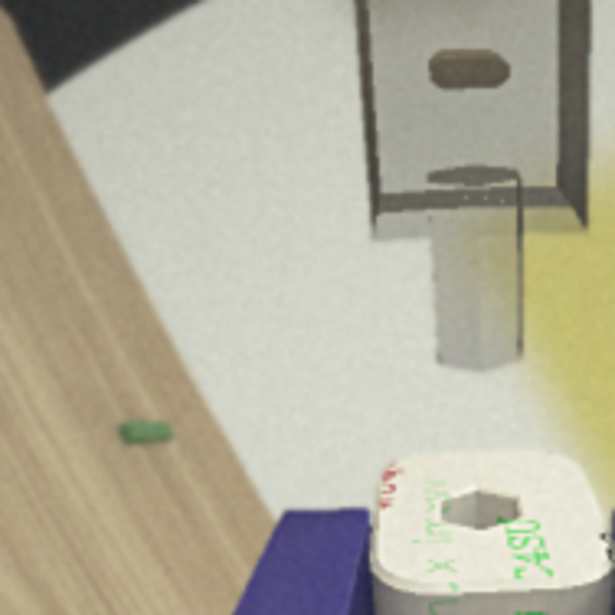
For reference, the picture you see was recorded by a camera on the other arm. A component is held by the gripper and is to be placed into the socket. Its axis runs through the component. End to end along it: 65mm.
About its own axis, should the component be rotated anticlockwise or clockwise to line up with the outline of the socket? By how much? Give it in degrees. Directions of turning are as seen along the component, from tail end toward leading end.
0°
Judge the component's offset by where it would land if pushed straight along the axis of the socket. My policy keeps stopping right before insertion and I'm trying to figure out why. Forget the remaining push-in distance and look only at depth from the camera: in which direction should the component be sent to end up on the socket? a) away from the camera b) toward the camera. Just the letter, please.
a
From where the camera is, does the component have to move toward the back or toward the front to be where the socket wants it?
back
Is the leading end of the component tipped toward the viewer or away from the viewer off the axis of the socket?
Away
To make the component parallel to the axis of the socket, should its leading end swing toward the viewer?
Yes
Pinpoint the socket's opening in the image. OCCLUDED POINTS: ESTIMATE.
(479, 506)
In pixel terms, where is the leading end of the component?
(479, 354)
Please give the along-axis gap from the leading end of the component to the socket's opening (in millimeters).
16 mm
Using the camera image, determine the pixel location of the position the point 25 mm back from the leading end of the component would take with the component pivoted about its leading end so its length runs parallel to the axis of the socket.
(476, 73)
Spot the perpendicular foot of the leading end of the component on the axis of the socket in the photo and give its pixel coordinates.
(476, 348)
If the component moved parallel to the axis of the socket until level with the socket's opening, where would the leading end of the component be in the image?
(481, 515)
